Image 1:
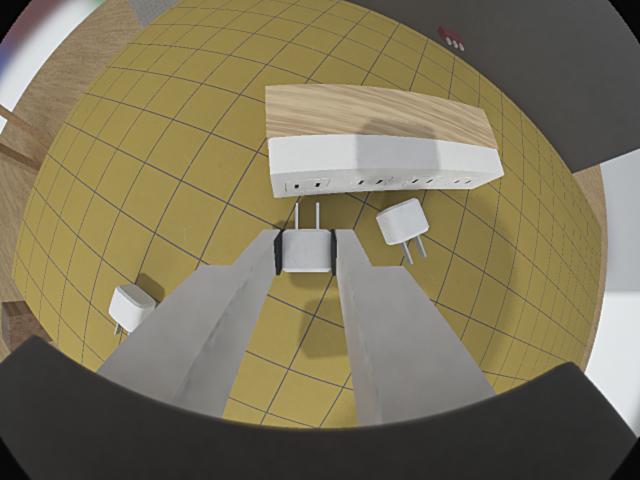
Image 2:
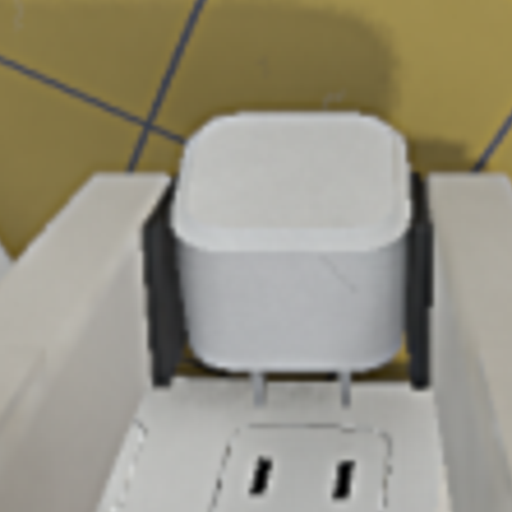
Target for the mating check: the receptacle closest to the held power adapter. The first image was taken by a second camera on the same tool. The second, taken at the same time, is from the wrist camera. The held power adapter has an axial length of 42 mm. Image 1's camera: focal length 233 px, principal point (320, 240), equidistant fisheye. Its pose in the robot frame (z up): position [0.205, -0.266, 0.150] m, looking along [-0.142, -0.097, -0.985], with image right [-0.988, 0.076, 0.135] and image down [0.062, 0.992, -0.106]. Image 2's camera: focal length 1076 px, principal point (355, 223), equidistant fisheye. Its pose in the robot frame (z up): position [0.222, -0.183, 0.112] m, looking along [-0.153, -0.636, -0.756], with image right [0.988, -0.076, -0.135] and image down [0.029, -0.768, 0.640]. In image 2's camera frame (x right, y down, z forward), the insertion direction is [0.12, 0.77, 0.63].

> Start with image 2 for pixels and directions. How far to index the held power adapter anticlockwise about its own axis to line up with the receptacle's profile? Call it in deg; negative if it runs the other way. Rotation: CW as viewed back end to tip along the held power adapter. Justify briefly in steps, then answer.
Across its tip, its midline runs from (256, 392) to (350, 393)
Matched to the receptacle, that would run from (256, 387) to (350, 398)
So it's rolled about 8° anticlockwise
Answer: -8
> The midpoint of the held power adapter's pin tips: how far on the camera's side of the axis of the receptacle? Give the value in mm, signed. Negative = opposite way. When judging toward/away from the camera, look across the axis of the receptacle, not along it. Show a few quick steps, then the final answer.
Image 2: tip at (303, 393), receptacle at (302, 478)
Image 1: tip at (307, 203), receptacle at (307, 185)
Let g be the gap along the axis, d the offset away from image 2's camera, and s the offset to the right in image 2
s ≈ 3.2 mm
In image 2 it looks 12.3 mm out along the axis: 0.62 g + 0.78 d - 0.01 s = 12.3
In image 1 it looks 11.3 mm out along the axis: 0.95 g + 0.31 d + 0.07 s = 11.3
Solving: g = 8.8 mm, d = 8.8 mm
Answer: -8.8
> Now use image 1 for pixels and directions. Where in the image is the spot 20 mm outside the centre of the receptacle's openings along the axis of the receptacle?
(311, 218)
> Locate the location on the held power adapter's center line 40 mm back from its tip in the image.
(307, 268)
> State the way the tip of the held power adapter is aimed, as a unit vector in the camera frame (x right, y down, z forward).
[0.00, -0.99, 0.11]
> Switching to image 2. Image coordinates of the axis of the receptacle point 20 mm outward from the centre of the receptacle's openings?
(279, 389)
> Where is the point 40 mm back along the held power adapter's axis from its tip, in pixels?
(292, 180)
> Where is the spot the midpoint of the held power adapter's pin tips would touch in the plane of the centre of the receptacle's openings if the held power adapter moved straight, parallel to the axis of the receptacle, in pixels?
(312, 430)
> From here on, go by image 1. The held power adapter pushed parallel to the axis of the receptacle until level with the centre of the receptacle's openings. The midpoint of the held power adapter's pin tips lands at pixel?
(306, 190)
